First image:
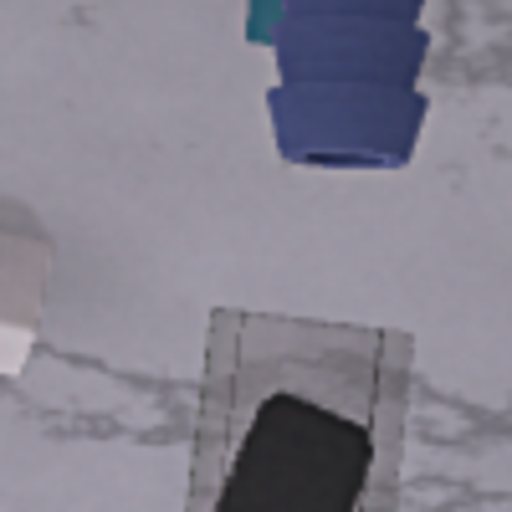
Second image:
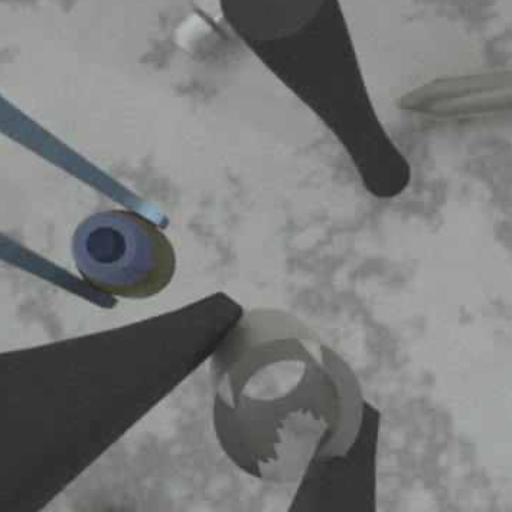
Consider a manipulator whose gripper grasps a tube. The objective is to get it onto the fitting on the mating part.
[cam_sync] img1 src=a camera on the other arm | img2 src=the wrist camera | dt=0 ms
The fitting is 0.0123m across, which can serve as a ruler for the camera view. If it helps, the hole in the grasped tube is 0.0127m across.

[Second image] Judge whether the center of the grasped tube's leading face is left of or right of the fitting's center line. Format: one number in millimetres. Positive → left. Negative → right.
-25.5

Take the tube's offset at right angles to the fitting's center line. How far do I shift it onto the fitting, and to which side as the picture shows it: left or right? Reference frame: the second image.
25.5 mm to the left

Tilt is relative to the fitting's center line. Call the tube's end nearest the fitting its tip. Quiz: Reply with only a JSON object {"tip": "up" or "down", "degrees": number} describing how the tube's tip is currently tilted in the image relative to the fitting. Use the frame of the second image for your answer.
{"tip": "up", "degrees": 6}

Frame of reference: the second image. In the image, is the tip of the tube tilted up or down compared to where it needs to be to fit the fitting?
up

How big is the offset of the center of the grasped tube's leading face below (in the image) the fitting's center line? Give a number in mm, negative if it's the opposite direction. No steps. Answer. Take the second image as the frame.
19.5

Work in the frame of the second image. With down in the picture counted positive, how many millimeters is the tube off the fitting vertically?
19.5 mm
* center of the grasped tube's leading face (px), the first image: [312, 320]
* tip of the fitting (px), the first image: [344, 159]
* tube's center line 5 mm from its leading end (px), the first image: [305, 378]
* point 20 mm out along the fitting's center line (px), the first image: [331, 440]
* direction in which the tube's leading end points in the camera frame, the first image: [0.12, -0.97, 0.20]
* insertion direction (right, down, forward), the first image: [0.06, -0.96, 0.28]
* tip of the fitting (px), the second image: [106, 245]
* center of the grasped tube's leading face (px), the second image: [266, 362]
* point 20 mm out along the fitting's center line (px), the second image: [86, 234]
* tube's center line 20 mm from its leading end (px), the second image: [277, 386]
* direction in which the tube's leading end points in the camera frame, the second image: [-0.30, -0.13, 0.95]
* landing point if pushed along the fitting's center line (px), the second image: [263, 359]
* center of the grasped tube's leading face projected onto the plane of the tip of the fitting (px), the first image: [317, 212]

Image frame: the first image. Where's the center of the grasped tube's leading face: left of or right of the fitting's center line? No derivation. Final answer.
left
